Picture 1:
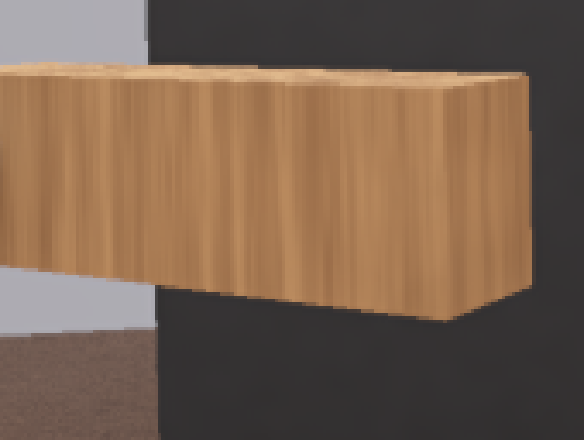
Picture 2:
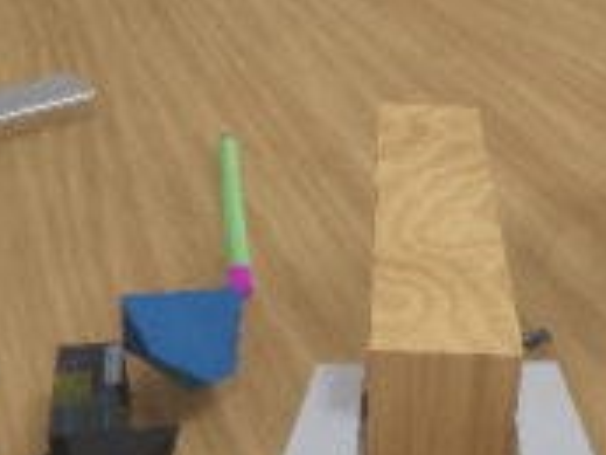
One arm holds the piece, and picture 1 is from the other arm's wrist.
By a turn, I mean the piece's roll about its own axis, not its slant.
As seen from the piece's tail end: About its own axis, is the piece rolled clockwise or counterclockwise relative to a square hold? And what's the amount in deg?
Clockwise, 4°
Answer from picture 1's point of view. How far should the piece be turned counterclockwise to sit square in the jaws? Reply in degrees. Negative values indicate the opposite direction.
-4
